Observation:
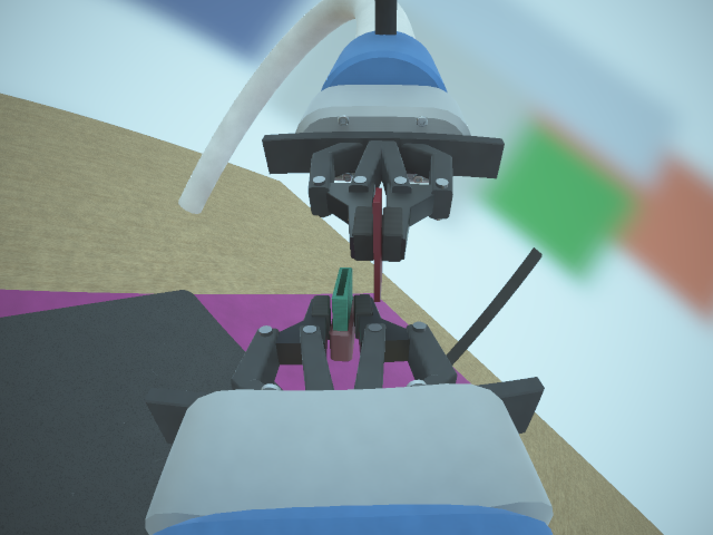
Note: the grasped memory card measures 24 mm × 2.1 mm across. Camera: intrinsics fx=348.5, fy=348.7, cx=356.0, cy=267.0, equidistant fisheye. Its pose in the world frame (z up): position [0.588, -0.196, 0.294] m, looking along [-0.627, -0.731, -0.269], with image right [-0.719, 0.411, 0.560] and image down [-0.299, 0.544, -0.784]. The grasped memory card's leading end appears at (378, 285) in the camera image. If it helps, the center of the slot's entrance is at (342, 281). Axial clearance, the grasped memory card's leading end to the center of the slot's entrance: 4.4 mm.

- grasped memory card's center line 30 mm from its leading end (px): (377, 200)
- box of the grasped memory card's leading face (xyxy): [373, 271, 382, 302]
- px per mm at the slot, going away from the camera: 1.1
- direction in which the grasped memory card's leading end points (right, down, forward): [0.03, 0.92, 0.39]
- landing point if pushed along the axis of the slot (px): (378, 296)

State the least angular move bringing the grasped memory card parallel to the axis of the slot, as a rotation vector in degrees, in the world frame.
[-1, -1, 0]

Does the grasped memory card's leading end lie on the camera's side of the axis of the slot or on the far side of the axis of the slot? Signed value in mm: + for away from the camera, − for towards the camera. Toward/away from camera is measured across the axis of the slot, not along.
-12.8

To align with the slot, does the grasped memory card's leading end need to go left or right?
left

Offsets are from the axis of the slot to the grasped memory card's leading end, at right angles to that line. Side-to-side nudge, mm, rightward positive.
-13.1 mm

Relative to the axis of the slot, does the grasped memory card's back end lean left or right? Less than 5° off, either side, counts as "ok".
ok

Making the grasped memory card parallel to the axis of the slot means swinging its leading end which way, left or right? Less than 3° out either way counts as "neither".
neither

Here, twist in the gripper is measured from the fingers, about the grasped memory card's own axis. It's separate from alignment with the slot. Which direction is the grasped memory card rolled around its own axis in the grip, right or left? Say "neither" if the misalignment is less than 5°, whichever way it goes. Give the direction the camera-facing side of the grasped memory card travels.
neither

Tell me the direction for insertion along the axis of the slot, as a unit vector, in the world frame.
[-0.53, 0.21, -0.82]

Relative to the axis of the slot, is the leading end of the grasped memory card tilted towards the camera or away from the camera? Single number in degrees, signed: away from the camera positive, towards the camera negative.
0

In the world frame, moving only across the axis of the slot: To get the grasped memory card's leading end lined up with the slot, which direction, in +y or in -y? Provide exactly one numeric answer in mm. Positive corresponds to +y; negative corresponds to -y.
-16.8

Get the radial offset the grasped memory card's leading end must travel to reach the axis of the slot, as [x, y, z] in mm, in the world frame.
[3.4, -16.8, -6.5]
